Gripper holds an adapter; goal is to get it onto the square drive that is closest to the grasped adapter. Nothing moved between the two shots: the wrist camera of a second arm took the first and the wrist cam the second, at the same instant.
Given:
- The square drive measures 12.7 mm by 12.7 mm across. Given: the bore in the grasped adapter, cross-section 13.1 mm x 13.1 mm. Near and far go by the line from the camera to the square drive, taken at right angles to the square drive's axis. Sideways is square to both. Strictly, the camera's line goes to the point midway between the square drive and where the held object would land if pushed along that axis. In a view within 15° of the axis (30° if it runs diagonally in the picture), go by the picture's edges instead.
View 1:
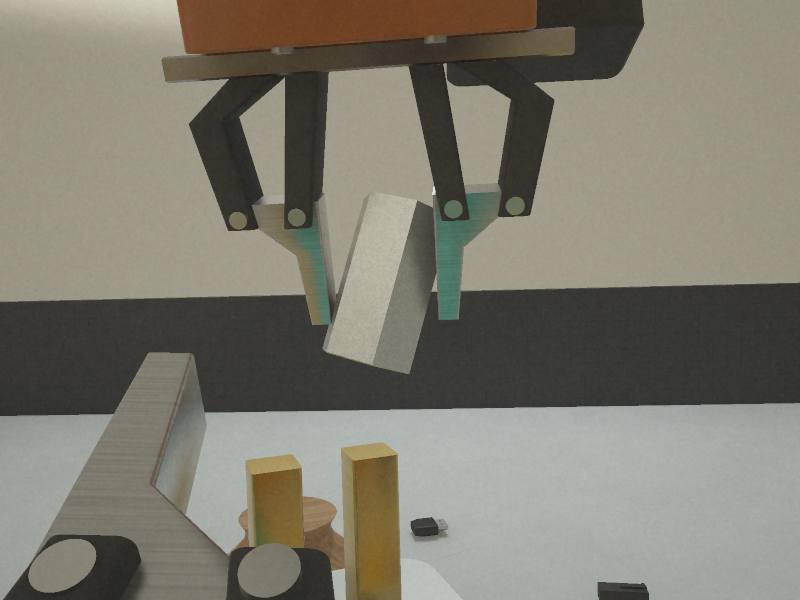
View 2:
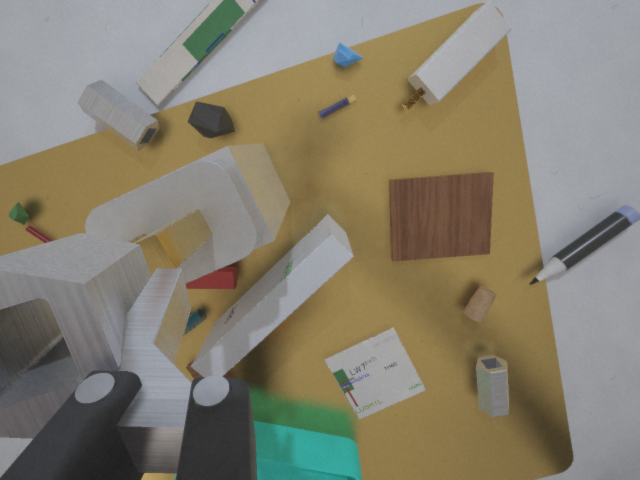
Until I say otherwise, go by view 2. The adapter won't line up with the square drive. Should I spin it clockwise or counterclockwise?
Spin it 9.7° counterclockwise.
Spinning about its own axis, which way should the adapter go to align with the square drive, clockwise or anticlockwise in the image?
It should go anticlockwise.
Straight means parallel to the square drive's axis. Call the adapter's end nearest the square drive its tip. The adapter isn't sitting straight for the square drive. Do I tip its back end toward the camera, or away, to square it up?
Away
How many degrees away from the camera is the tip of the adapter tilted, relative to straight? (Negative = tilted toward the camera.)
18.1°
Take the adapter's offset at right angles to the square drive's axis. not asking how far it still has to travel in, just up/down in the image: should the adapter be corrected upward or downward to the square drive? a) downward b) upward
a
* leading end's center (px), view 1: x=364, y=361
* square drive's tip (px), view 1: x=368, y=451
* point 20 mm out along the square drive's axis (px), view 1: x=366, y=378
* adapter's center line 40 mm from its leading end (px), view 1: x=402, y=221
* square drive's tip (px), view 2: x=148, y=260
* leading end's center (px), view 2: x=101, y=283
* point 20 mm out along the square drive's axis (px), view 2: x=114, y=284
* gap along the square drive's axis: 24.3 mm
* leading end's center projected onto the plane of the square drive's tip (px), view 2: x=145, y=253
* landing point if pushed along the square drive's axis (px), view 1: x=367, y=448
